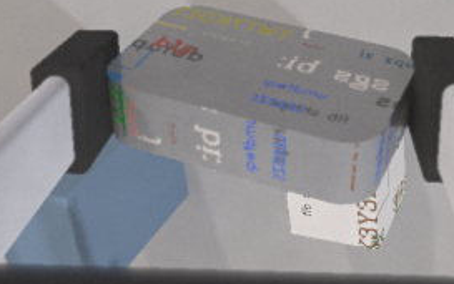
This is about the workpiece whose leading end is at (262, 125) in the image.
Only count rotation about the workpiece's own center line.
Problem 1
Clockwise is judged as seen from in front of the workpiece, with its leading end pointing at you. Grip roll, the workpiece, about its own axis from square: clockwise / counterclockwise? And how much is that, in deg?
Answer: 20° counterclockwise
